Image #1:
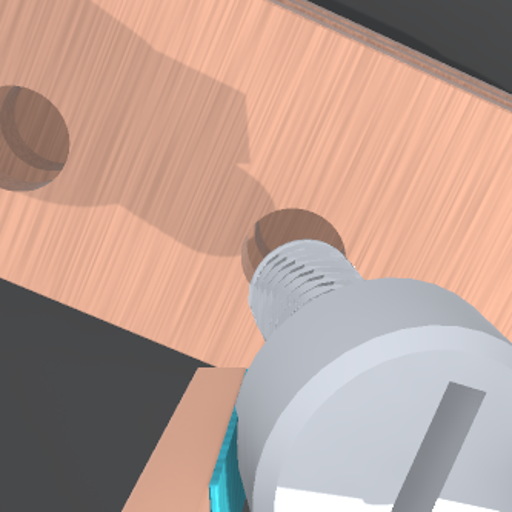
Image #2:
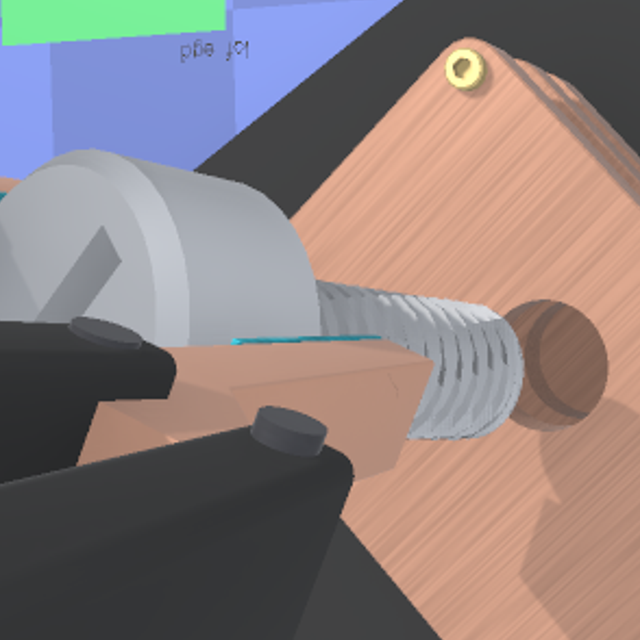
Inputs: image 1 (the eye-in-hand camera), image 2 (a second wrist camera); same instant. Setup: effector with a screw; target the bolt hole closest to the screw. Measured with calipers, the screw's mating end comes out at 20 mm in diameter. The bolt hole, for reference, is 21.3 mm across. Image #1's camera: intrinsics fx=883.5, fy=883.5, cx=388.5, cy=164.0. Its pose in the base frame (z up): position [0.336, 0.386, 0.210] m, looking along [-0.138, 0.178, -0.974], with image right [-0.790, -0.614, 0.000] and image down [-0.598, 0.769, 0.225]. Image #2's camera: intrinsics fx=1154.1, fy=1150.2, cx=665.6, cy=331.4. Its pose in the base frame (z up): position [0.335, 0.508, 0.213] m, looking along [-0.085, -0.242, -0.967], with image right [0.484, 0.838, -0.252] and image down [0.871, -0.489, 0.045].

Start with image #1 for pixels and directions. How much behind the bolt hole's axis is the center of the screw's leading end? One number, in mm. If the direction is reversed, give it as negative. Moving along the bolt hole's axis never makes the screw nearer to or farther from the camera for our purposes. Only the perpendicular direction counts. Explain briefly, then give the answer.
Image #1: tip at (302, 289), bolt hole at (293, 258)
Image #2: tip at (472, 372), bolt hole at (544, 365)
Let g be the gap along the axis, d the offset away from image #1's camera, and s the offset to the right in image #1
s ≈ 3.2 mm
In image #1 it looks 4.7 mm out along the axis: 0.34 g + 0.94 d - 0.02 s = 4.7
In image #2 it looks 10.3 mm out along the axis: 0.36 g - 0.73 d + 0.59 s = 10.3
Solving: g = 19.4 mm, d = -2.0 mm
=> -2.0
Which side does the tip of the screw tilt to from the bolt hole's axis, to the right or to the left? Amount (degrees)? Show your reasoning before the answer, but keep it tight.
Tip at (302, 289)
50 mm back along its center line: (385, 427)
If it were straight, that would be at (264, 433)
The difference has a component of 116.0 px to the right
At about 7.86 px/mm, that's 116.0 / 7.86 = 14.8 mm
Its rear end leans asin(14.8 / 50) = 17° that way, so its tip points to the left
=> 17° left
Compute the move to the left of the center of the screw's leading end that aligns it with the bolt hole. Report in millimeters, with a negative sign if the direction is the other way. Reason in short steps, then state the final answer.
Tip at (302, 289), bolt hole at (293, 258)
Gap along the axis ≈ 19.5 mm
Pushed straight in, it lands at (311, 254)
Its miss has a component of 15.7 px to the right
Scale that way ≈ 4.96 px/mm
Offset = 15.7 / 4.96 = 3.2 mm
=> 3.2
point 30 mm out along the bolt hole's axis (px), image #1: (275, 317)
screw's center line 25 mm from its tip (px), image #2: (343, 361)
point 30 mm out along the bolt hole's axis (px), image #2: (466, 382)
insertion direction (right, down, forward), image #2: [0.25, -0.05, 0.97]
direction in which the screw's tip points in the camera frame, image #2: [0.51, 0.08, 0.86]
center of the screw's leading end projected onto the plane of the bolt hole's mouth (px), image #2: (523, 362)
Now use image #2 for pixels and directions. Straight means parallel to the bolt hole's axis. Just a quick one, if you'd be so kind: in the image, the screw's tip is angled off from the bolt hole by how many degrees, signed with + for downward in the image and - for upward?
+10°
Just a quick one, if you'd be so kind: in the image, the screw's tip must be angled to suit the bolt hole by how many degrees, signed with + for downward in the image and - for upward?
-10°
